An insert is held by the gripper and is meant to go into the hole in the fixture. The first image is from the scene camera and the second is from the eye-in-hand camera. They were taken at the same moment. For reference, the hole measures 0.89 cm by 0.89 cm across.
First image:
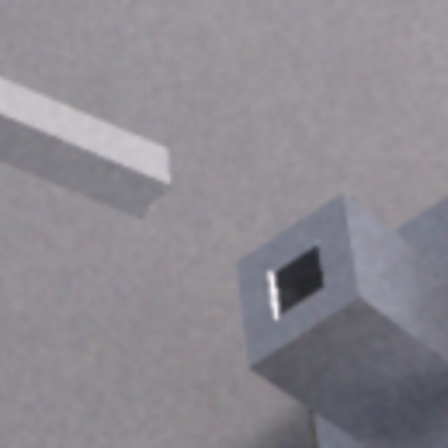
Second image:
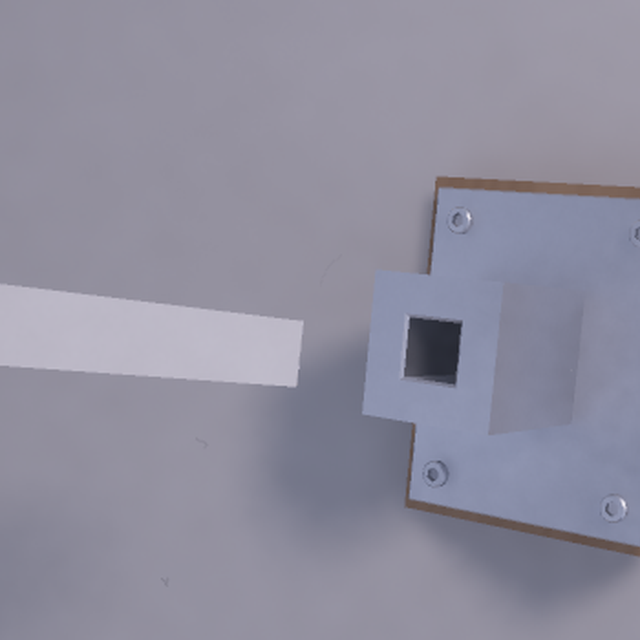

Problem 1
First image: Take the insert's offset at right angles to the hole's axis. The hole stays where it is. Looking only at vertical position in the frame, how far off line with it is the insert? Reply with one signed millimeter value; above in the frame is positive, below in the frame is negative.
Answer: -0.8 mm
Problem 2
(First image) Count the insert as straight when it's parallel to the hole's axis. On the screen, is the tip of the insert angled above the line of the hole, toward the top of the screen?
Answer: Yes
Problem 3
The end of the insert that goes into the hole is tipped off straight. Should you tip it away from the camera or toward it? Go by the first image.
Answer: away
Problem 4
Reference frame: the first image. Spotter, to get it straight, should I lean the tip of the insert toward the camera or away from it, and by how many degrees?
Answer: Away from the camera, 11°
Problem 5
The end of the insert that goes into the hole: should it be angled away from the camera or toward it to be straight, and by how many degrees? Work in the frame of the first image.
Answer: Away from the camera, 11°
